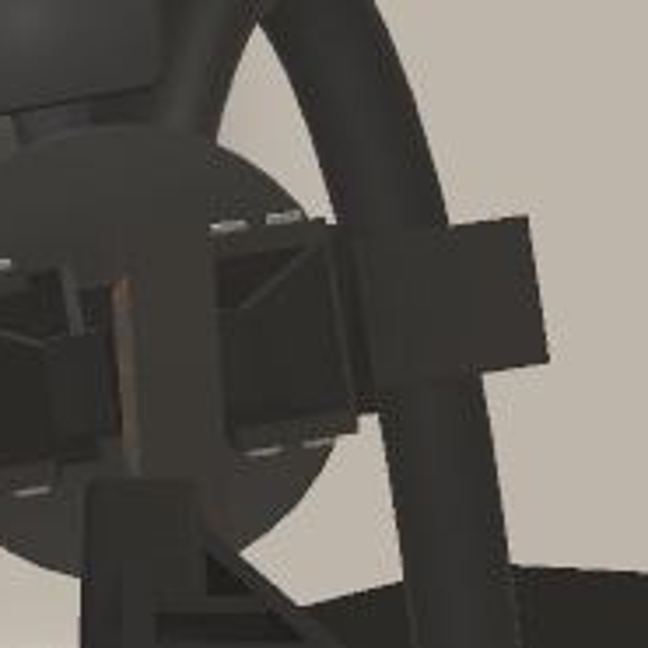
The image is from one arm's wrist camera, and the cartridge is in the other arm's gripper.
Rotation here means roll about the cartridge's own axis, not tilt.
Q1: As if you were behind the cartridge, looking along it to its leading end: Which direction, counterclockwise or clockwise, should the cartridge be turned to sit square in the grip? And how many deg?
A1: clockwise, 6°

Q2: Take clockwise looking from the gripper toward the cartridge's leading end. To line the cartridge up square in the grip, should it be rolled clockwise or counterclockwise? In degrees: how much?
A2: clockwise, 6°

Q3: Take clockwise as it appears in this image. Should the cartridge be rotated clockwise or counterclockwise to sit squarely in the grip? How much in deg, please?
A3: counterclockwise, 6°

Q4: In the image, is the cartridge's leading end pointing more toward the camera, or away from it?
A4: toward

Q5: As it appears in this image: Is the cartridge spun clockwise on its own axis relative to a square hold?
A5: yes
